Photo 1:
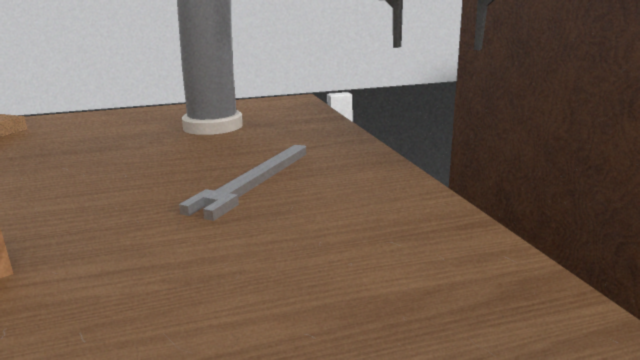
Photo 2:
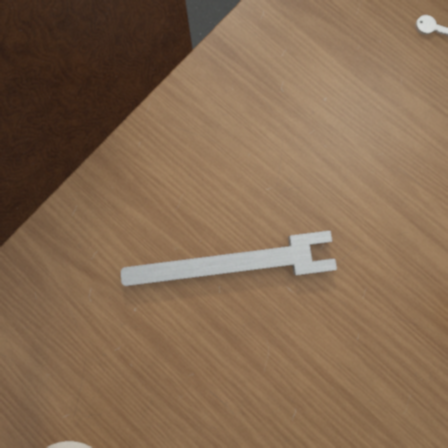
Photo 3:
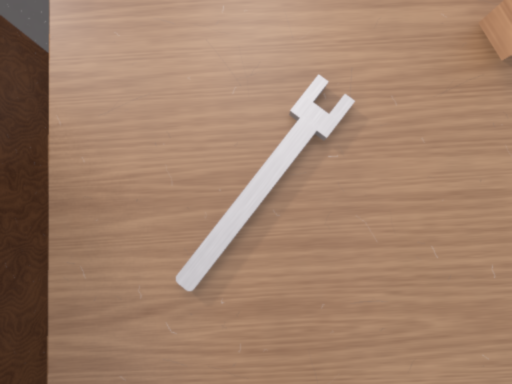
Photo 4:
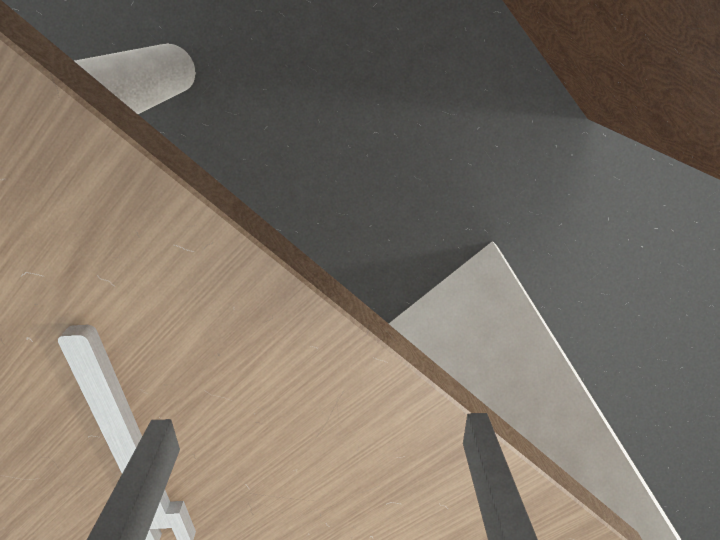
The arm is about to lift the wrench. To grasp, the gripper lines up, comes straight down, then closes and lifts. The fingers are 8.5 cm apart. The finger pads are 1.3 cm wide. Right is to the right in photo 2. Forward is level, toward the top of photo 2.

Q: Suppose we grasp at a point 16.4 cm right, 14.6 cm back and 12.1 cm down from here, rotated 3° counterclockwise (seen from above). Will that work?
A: Yes.
